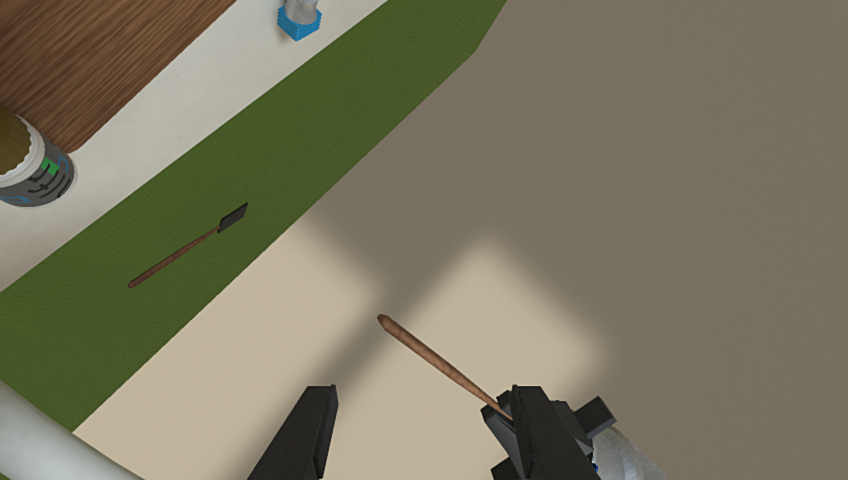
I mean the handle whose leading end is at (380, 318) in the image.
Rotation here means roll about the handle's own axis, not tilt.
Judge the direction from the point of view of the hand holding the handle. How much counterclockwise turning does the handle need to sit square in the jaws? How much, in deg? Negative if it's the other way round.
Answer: +15
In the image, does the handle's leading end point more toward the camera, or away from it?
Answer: toward
